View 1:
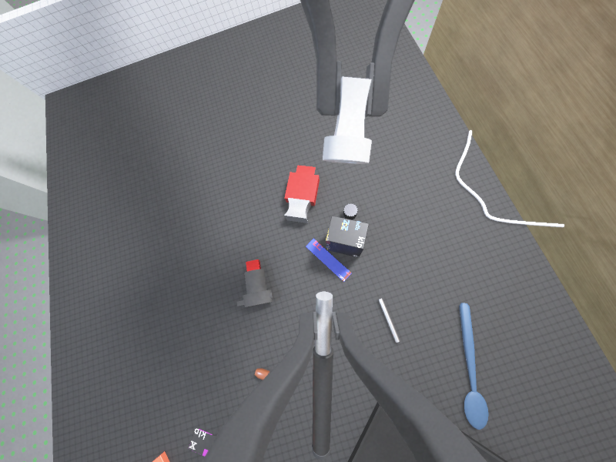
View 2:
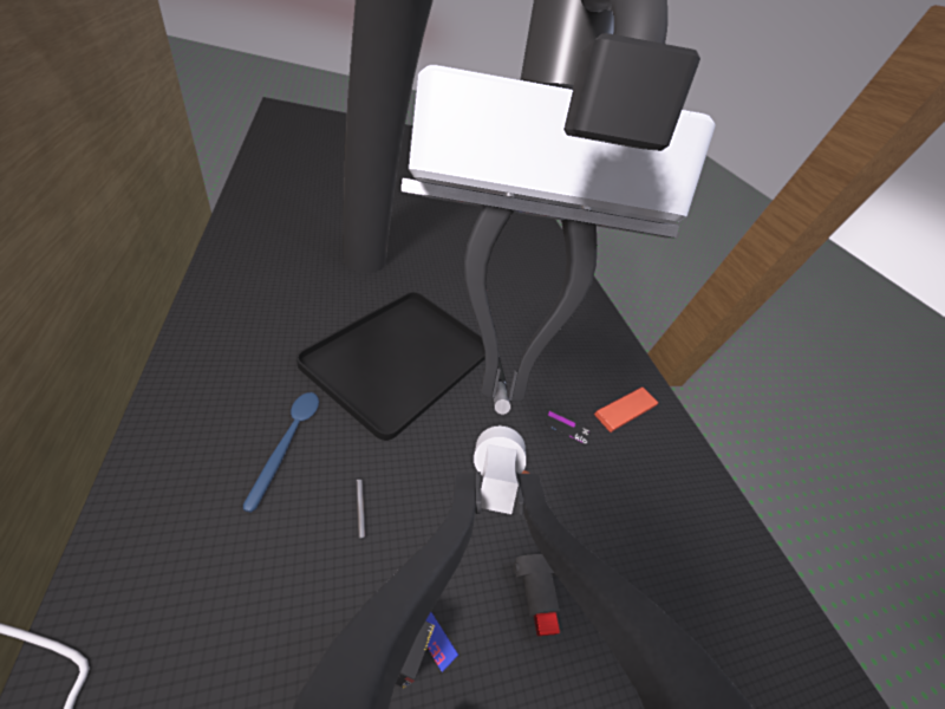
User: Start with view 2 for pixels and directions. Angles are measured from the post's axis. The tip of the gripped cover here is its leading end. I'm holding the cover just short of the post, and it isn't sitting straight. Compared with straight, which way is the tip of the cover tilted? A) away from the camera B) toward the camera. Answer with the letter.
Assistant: B
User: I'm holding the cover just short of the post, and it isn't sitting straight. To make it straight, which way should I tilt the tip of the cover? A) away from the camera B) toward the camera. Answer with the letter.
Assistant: A
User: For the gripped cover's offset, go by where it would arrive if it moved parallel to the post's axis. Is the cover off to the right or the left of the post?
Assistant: It's off to the left.
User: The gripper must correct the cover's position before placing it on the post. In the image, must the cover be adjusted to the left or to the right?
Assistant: To the right
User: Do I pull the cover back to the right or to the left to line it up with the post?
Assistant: right
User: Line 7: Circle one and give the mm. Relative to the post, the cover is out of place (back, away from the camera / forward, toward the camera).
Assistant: Forward, toward the camera, 8.9 mm
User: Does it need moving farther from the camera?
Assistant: Yes.
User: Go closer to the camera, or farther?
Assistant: Farther.
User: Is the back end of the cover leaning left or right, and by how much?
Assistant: Left, 5.9°
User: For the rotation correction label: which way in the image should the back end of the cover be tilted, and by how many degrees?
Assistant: Right, 5.9°
